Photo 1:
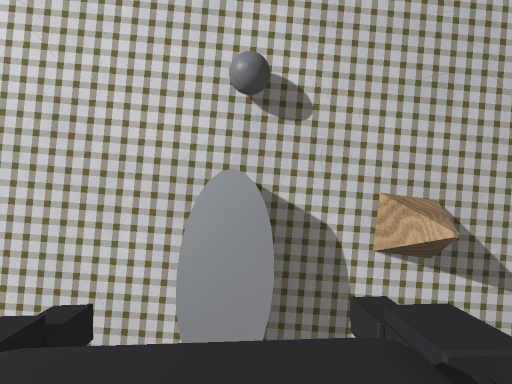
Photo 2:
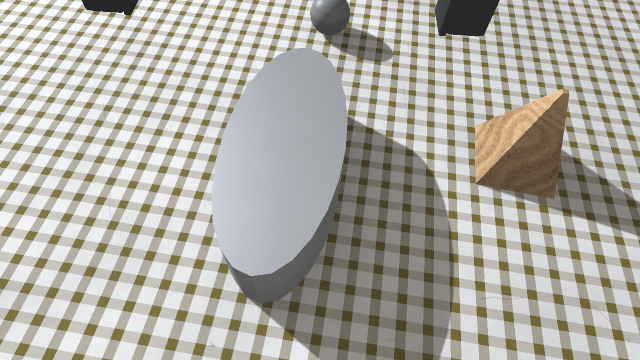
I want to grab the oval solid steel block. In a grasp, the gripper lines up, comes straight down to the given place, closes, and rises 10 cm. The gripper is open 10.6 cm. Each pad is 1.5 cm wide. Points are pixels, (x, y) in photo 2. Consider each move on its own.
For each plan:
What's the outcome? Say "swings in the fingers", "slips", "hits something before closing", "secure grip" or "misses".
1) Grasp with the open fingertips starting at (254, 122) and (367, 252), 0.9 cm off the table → hits something before closing
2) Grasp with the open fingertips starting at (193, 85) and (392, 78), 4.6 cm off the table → misses
